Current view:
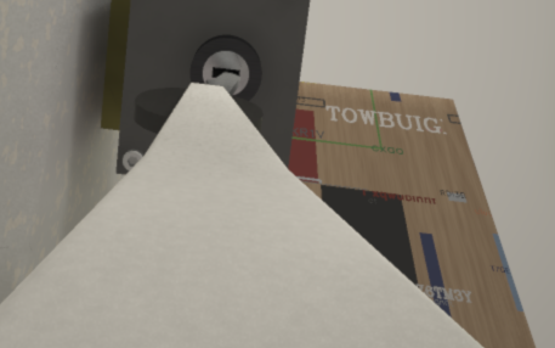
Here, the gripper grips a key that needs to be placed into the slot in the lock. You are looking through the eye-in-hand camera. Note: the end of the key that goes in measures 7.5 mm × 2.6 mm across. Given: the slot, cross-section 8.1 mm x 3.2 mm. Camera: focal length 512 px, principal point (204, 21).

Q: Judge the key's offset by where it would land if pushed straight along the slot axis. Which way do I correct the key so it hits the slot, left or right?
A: left
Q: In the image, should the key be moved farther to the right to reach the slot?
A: No
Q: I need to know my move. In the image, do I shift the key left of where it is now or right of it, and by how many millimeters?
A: Left of it, 1 mm
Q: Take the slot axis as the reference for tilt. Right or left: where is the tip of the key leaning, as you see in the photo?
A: right
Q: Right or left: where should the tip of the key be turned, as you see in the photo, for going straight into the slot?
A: left
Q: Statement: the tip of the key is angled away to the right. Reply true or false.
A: true
